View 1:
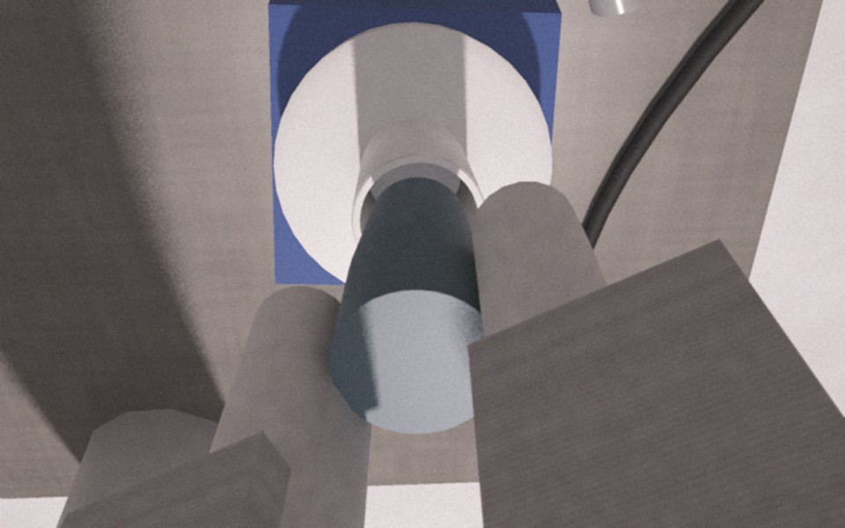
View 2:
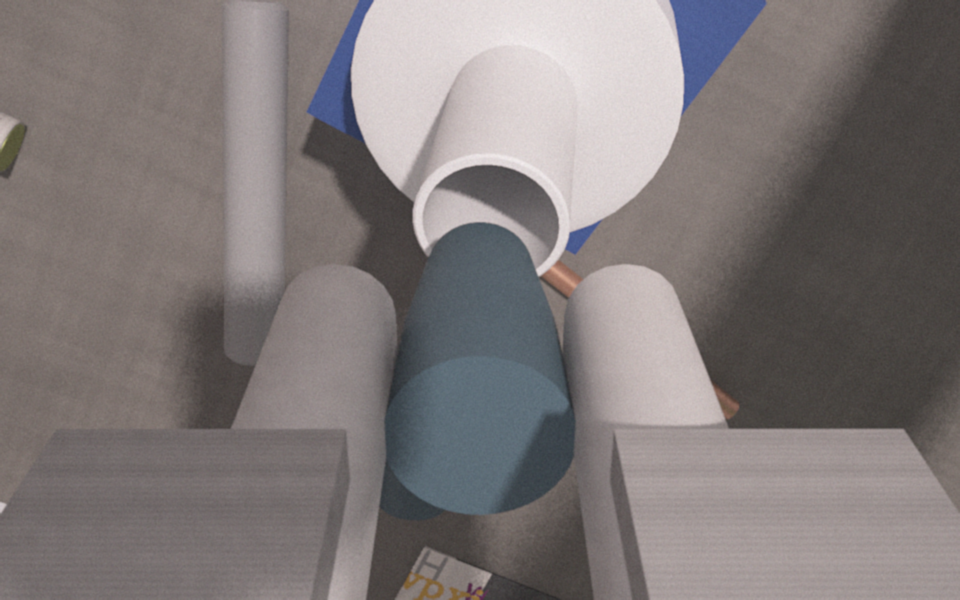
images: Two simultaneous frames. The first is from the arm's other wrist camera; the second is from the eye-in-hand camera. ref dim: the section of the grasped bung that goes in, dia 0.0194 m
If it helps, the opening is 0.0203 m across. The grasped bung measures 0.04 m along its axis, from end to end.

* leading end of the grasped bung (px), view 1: [417, 220]
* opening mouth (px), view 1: [419, 221]
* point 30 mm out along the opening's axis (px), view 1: [425, 279]
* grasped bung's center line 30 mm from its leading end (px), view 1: [416, 321]
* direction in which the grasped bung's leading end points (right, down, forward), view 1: [0.00, -0.47, 0.88]
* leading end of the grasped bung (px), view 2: [479, 270]
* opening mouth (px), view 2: [490, 225]
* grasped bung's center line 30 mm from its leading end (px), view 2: [479, 388]
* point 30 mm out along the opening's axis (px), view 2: [465, 356]
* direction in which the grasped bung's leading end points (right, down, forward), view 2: [0.00, -0.47, 0.88]
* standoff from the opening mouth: 8.3 mm
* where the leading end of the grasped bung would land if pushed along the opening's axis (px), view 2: [486, 238]
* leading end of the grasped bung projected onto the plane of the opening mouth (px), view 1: [416, 208]

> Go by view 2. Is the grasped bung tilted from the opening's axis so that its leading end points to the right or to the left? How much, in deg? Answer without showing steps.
left, 5 degrees

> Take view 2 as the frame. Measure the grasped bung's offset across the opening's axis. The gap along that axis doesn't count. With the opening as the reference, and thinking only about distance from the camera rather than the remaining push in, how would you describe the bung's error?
Further from the camera than the target

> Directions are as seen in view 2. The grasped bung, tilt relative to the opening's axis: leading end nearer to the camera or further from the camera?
further

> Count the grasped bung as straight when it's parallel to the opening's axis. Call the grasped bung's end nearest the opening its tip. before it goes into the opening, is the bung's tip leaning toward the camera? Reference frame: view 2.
no

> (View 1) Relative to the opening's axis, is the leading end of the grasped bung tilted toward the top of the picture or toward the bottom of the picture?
up

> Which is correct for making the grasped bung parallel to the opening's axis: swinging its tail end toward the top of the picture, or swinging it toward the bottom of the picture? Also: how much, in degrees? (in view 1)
up, 10 degrees
